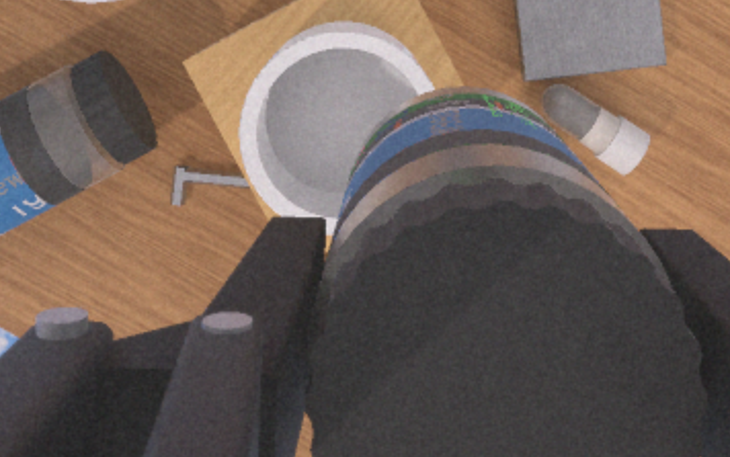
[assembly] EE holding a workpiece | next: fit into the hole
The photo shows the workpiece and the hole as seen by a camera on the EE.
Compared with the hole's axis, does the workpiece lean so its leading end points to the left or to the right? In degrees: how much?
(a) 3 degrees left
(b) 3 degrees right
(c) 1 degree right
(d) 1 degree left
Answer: b
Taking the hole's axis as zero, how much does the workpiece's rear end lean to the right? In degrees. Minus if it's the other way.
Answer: -3
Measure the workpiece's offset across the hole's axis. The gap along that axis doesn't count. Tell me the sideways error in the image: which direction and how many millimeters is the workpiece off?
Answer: Right, 23.8 mm
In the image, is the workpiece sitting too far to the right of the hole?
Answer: Yes
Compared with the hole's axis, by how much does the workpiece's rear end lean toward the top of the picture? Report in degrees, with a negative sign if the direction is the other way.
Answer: 0
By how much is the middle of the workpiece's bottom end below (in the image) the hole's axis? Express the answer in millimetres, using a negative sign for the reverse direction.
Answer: -0.2
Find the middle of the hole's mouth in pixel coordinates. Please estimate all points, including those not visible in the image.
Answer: x=342, y=133
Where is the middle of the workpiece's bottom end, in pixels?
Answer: x=462, y=200
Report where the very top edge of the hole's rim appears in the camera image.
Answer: x=342, y=48
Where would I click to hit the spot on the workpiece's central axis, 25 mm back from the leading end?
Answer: x=469, y=232
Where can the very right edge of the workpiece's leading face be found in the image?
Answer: x=566, y=200
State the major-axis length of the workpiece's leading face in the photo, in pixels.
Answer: 209
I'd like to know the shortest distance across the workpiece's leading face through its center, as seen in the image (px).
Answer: 207
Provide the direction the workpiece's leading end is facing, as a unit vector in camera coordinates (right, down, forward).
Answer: [-0.01, 0.00, 1.00]
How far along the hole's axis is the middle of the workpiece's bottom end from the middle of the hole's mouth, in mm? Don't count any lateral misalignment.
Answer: Can't tell exactly from nearly end-on: probably 61 to 92 mm. A side view would settle it.
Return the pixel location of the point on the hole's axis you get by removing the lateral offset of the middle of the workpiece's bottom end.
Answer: x=338, y=202
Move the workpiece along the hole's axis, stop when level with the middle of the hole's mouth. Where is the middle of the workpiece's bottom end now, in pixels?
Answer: x=430, y=131
